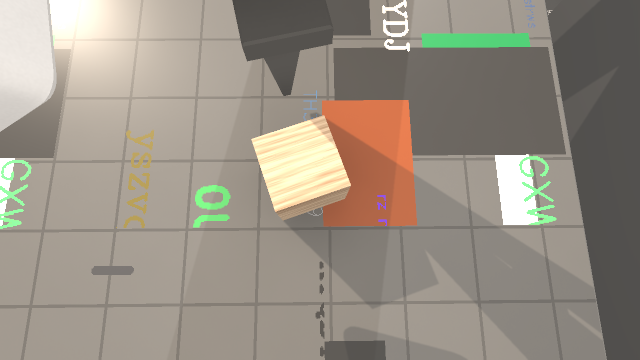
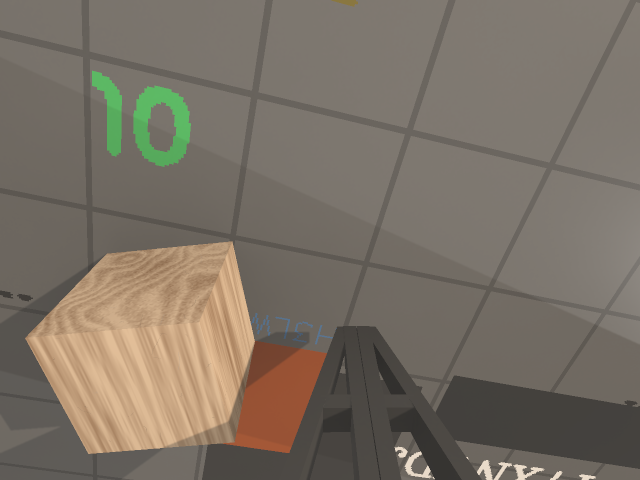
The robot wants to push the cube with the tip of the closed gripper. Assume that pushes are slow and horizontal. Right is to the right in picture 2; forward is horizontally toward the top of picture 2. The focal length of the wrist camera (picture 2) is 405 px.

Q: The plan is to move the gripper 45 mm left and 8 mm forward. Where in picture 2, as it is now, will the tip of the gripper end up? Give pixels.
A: (189, 310)

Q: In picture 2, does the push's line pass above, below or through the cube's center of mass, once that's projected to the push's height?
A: Above it

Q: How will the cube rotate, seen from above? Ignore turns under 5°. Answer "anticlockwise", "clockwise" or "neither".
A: anticlockwise
